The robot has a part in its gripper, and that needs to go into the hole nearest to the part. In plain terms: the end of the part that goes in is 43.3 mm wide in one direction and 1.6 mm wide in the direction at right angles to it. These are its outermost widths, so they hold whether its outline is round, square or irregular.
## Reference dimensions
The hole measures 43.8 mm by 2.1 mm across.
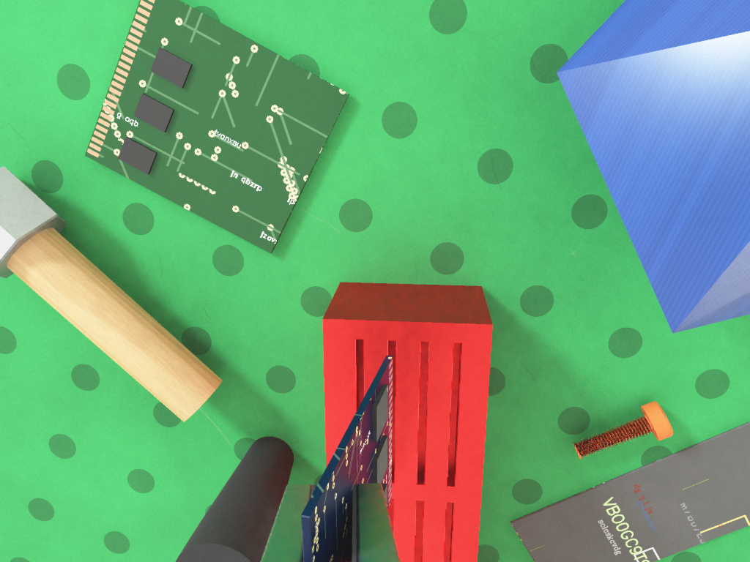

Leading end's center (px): (389, 429)
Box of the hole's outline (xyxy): [386, 341, 396, 483]
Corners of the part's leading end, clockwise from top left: (386, 355), (392, 356), (391, 497), (386, 497)
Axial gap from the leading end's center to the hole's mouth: 8 mm
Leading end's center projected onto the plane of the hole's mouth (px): (391, 415)
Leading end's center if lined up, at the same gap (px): (389, 429)
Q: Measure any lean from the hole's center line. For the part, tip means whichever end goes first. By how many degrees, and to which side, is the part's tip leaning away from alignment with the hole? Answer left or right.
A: 9 degrees, right
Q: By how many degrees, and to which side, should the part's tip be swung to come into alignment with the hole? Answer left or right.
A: 9 degrees, left
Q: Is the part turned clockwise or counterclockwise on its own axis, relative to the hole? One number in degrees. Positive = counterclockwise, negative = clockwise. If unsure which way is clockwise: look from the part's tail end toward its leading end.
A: 0
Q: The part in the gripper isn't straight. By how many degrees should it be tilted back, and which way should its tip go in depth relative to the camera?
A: 3°, tip away from the camera
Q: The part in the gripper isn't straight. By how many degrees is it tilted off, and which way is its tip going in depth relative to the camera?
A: 3°, tip toward the camera
